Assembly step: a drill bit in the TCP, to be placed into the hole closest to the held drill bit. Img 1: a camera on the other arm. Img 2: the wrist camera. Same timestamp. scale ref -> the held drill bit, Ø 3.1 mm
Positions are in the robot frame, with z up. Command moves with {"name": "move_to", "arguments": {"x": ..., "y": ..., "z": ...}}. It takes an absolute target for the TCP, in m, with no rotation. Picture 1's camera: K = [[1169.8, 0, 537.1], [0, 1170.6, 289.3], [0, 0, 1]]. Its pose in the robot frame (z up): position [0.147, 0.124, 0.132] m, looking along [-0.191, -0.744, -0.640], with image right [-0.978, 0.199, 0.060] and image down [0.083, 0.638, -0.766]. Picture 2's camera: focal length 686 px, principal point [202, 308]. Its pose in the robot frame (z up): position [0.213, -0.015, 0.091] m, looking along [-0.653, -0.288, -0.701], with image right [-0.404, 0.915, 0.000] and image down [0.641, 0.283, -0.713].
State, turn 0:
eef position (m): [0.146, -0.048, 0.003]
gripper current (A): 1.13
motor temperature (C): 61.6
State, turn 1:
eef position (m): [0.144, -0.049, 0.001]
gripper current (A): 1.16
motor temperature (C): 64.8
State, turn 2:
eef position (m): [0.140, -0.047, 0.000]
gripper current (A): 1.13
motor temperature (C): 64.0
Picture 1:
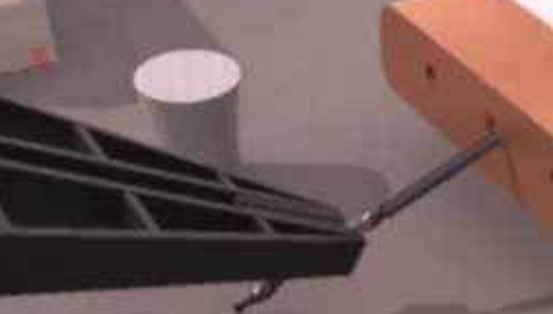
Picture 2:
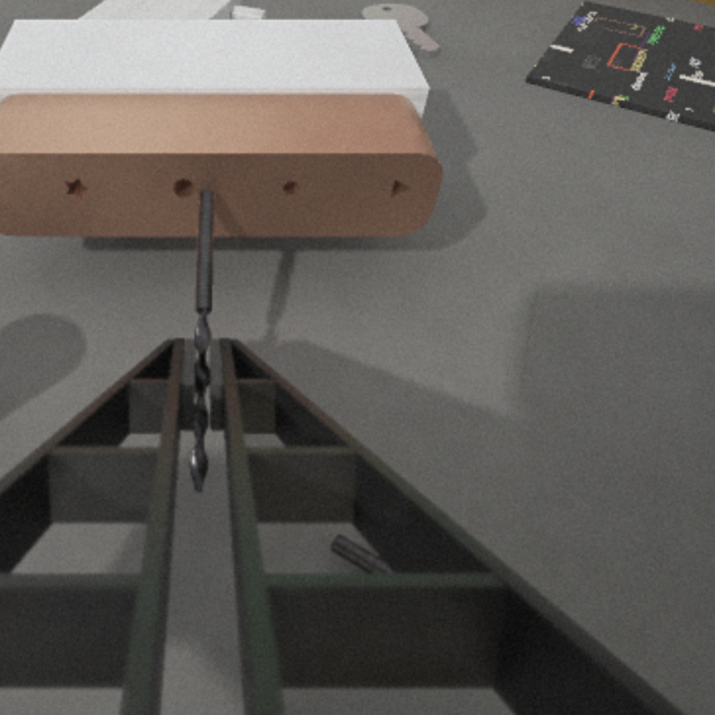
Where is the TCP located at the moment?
[0.140, -0.047, 0.000]
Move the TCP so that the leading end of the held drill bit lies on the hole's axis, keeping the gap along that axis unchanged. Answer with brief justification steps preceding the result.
Now at [0.140, -0.047, 0.000]
Move by [0.002, -0.004, 0.000]
x: 0.140 + 0.002 = 0.142
y: -0.047 - 0.004 = -0.051
z: 0.000 + 0.000 = 0.000
Answer: {"name": "move_to", "arguments": {"x": 0.142, "y": -0.051, "z": 0.000}}
